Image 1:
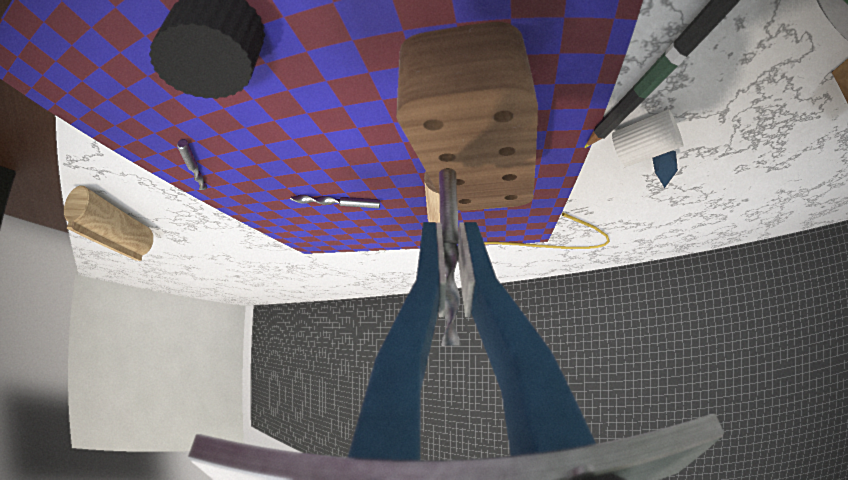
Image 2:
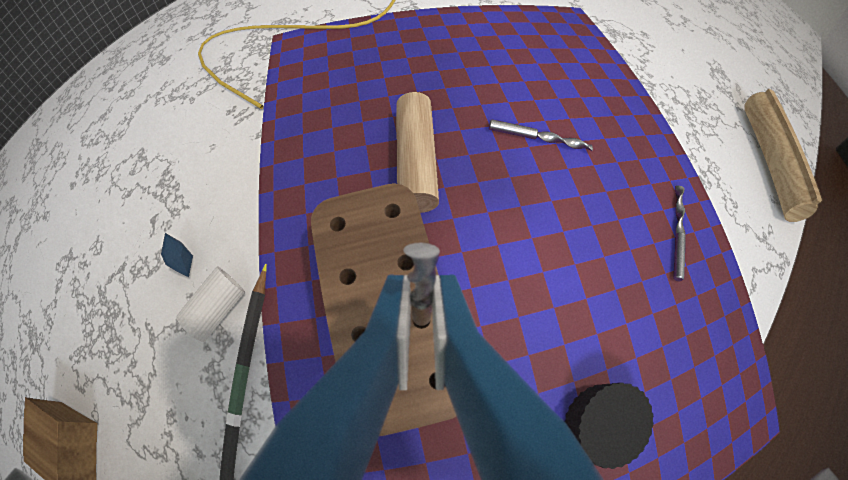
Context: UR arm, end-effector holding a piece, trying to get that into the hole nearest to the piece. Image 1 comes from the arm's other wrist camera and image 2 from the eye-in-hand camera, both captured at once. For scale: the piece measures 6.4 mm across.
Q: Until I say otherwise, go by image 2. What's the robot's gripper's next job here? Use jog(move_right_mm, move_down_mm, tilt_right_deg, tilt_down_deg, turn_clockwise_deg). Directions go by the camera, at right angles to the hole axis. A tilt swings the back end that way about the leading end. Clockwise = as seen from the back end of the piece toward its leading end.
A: jog(0.0, 0.0, 0, 0, 0)
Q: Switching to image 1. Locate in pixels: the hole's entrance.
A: (447,157)
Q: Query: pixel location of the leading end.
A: (447,171)
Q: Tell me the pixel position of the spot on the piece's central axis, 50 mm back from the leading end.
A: (450,309)
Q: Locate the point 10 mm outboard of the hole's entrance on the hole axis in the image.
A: (447,181)
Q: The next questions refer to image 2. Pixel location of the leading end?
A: (421,316)
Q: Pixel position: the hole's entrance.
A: (421,319)
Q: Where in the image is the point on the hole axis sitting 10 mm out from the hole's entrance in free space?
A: (421,314)
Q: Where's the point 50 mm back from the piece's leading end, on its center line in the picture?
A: (421,271)
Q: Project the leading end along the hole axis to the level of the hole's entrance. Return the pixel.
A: (421,319)
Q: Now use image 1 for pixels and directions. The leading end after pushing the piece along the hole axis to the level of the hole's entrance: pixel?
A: (447,157)
